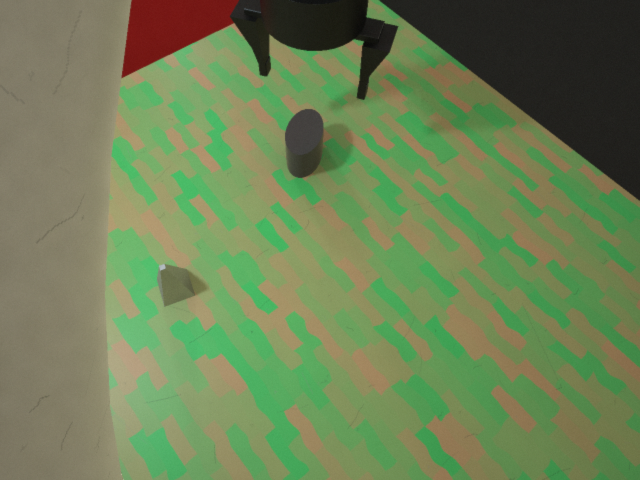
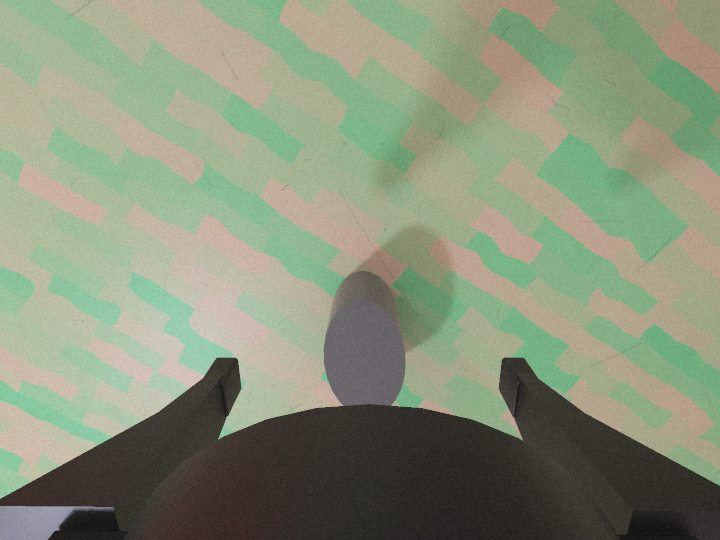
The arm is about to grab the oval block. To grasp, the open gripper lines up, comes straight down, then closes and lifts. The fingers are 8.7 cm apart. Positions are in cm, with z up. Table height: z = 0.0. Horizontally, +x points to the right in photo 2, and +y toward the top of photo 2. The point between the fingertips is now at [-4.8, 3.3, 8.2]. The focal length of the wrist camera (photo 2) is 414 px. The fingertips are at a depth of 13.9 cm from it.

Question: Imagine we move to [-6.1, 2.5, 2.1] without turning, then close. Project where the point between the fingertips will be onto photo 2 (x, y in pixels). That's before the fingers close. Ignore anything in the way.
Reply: [341, 316]

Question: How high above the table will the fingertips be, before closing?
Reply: 2.1 cm

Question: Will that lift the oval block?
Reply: Yes

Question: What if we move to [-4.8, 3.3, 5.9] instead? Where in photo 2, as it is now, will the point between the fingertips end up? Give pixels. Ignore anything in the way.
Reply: [368, 340]

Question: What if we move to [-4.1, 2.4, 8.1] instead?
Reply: [391, 393]

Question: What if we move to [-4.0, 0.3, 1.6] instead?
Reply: [384, 352]

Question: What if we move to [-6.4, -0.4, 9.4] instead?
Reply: [322, 487]
